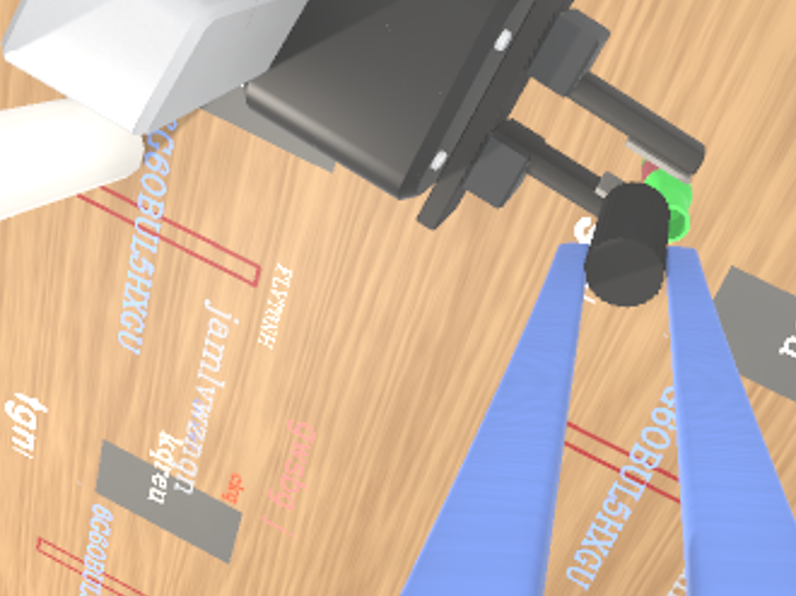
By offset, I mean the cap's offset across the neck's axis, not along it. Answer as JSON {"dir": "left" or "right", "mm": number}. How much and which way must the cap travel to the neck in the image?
{"dir": "right", "mm": 7.8}
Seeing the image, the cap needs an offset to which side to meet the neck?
The right
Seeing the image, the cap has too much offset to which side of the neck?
The left
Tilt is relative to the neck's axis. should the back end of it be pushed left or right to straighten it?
right
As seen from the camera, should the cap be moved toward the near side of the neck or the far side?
far
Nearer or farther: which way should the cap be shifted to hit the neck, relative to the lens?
Farther
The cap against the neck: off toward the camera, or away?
toward the camera
